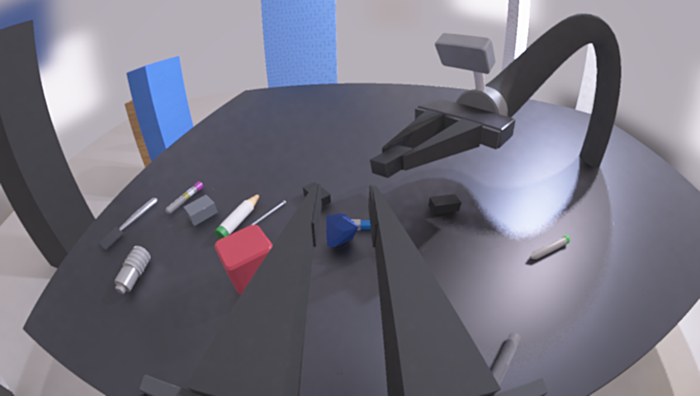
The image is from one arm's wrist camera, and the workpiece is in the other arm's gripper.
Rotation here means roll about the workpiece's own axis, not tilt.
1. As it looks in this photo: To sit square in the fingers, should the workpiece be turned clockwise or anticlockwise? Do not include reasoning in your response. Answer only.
clockwise
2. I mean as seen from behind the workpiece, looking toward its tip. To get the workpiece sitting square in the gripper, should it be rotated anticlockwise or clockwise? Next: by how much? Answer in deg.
anticlockwise, 7°
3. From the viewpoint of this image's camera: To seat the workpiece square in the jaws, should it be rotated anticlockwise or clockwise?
clockwise
